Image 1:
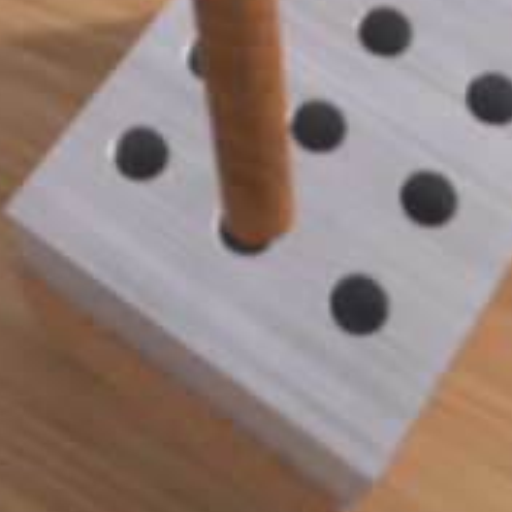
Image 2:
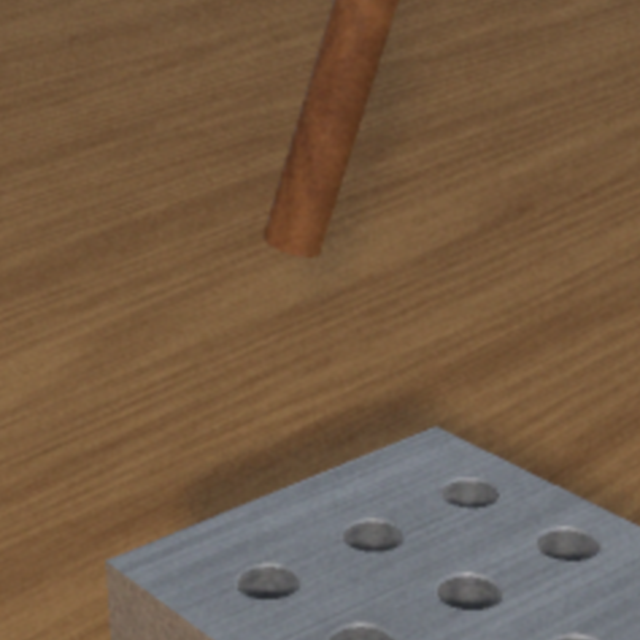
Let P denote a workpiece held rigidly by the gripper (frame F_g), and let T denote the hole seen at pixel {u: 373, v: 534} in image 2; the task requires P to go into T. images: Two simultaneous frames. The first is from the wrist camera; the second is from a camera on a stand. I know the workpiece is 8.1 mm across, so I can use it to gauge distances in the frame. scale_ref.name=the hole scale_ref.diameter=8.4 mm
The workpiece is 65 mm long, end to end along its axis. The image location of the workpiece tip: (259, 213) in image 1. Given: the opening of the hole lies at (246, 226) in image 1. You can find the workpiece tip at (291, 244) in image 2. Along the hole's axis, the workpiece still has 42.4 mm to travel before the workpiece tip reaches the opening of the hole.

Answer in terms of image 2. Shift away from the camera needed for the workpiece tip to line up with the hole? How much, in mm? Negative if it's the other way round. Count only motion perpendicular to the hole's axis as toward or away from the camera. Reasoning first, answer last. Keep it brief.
Image 2: tip at (291, 244), hole at (373, 534)
Image 1: tip at (259, 213), hole at (246, 226)
Let g be the gap along the axis, d the offset away from image 2's camera, and s the offset to the right in image 2
s ≈ -10.6 mm
In image 2 it looks 38.2 mm out along the axis: 0.87 g + 0.5 d + 0.01 s = 38.2
In image 1 it looks 1.2 mm across the axis (right is positive): -0.92 d - 0.4 s = 1.2
Solving: g = 42.1 mm, d = 3.3 mm
Answer: -3.3
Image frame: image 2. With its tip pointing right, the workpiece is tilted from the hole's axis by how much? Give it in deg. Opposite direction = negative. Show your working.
Tip at (291, 244)
30 mm back along its center line: (355, 34)
If it were straight, that would be at (285, 27)
The difference has a component of 69.6 px right
At about 7.72 px/mm, that's 69.6 / 7.72 = 9.0 mm
Its upper end leans asin(9.0 / 30) = 17° that way, so its tip points left
Answer: -17
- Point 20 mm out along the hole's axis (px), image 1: (252, 181)
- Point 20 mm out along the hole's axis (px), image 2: (372, 405)
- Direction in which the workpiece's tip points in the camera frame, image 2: [-0.26, 0.92, 0.30]
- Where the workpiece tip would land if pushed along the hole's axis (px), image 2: (298, 523)
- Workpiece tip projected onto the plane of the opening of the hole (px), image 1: (244, 303)
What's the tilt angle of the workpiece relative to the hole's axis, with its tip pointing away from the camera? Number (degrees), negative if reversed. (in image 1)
-15
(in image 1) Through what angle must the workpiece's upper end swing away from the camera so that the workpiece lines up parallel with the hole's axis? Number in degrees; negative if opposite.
-15
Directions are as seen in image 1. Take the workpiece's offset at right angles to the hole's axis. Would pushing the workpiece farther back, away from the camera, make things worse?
No
